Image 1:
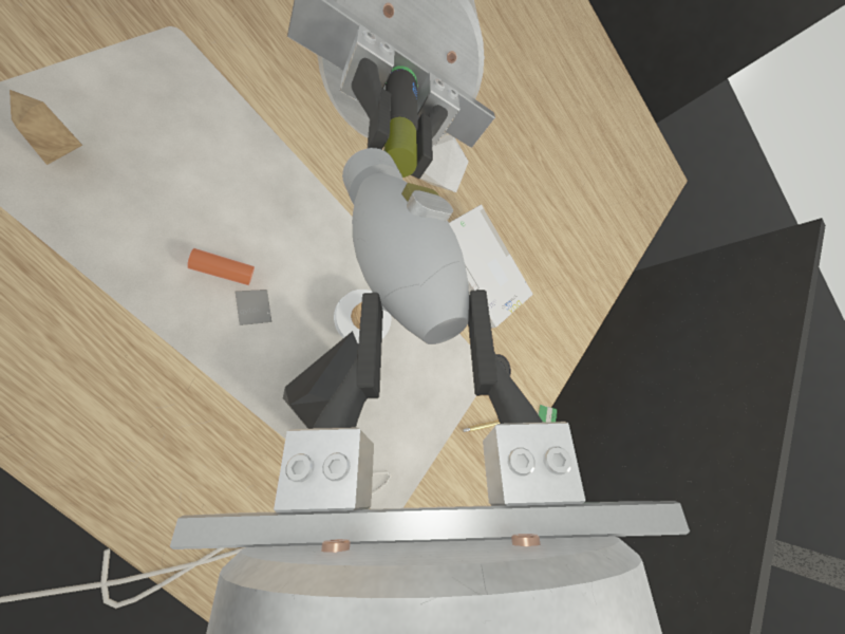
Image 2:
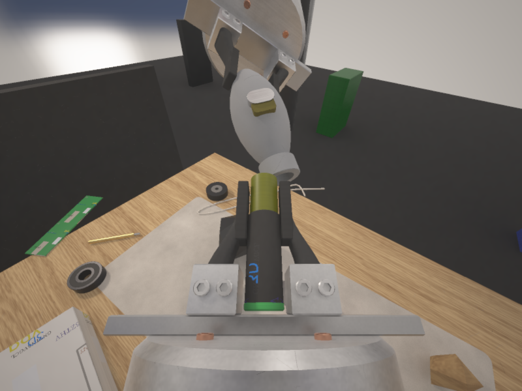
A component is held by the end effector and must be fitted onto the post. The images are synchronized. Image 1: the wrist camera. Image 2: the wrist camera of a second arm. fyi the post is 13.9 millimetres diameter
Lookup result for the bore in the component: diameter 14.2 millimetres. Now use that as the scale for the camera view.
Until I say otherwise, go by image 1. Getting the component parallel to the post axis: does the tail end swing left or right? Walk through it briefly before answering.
Leading end at [369, 173]
50 mm back along its center line: [413, 265]
If it were straight, that would be at [360, 273]
The difference has a component of 52.5 px right
At about 2.99 px/mm, that's 52.5 / 2.99 = 17.6 mm
Its tail end leans asin(17.6 / 50) = 21° that way, so its leading end points left
Answer: Left
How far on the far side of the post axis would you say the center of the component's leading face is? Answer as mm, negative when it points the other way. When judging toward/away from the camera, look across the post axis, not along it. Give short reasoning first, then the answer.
Image 1: leading end at [369, 173], post at [399, 163]
Image 2: leading end at [282, 178], post at [264, 180]
Let g be the gap along the axis, d the offset away from image 1's camera, and s the offset to the right in image 1
s ≈ -12.2 mm
In image 1 it looks 4.5 mm out along the axis: 0.59 g + 0.81 d + 0.05 s = 4.5
In image 2 it looks 1.0 mm out along the axis: 0.83 g - 0.51 d + 0.21 s = 1.0
Solving: g = 5.6 mm, d = 2.2 mm
Answer: 2.2
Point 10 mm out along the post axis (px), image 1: [399, 179]
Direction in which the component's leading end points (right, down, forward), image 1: [-0.38, -0.81, 0.44]
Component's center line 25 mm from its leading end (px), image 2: [268, 142]
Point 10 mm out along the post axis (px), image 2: [264, 165]
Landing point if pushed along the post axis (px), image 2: [282, 187]
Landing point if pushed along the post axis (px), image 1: [369, 164]
